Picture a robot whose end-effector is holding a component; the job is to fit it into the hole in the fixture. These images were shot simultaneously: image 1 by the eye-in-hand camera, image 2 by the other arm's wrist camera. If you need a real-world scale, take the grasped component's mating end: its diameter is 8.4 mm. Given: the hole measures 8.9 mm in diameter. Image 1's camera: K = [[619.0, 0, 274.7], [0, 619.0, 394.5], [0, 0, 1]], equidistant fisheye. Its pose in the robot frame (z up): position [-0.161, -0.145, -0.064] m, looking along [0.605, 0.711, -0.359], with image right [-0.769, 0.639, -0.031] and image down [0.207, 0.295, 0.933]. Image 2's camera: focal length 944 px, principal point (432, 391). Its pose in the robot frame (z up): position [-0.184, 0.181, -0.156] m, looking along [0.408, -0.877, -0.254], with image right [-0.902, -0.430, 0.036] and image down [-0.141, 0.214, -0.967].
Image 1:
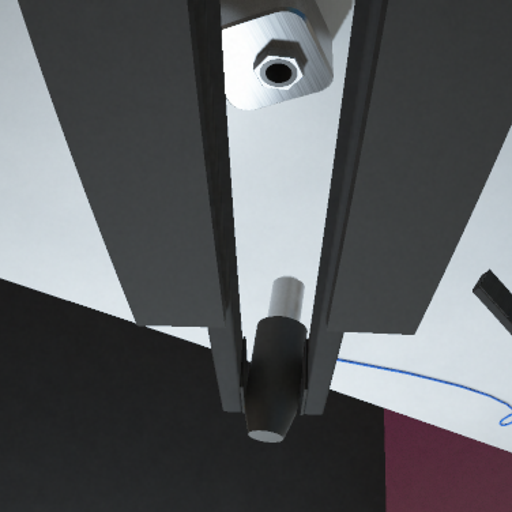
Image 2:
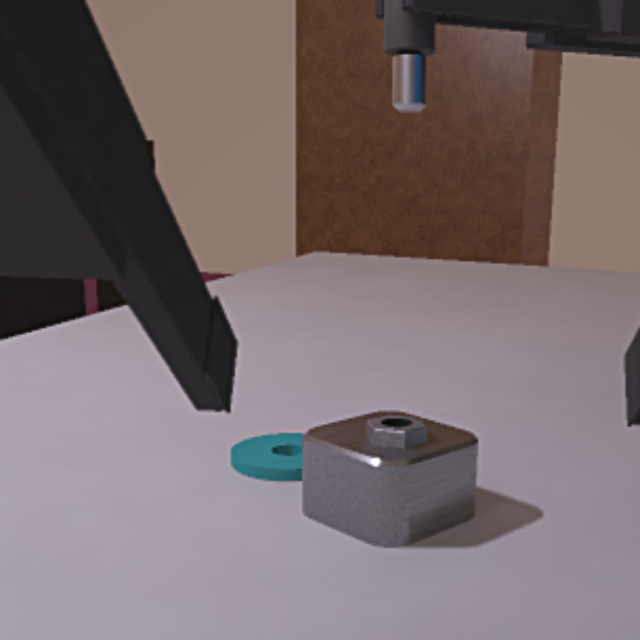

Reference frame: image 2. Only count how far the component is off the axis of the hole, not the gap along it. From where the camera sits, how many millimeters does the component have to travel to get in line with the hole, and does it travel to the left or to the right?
1.1 mm, to the left
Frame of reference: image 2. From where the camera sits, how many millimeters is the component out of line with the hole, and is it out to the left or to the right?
1.1 mm, to the right
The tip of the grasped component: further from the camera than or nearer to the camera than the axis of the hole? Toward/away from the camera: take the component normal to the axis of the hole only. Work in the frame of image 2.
Nearer
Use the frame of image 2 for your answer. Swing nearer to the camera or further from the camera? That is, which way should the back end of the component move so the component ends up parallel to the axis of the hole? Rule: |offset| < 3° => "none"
Nearer
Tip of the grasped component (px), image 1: (289, 281)
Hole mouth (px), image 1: (278, 73)
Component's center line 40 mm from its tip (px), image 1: (267, 426)
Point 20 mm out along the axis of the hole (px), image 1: (276, 112)
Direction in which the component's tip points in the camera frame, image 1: [0.14, -0.92, 0.37]
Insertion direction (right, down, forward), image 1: [0.03, -0.93, 0.36]
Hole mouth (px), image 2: (396, 422)
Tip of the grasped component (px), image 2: (409, 110)
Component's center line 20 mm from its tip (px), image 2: (409, 26)
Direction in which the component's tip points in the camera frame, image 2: [0.00, 0.99, 0.15]
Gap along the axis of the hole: 83.0 mm
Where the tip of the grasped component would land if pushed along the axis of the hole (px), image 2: (400, 428)
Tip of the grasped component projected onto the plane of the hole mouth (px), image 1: (293, 75)
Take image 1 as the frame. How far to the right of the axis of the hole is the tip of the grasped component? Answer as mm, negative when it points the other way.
+5.1
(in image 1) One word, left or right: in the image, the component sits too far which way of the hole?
right
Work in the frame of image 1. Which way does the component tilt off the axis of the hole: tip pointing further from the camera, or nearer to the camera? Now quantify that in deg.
Further, 1°
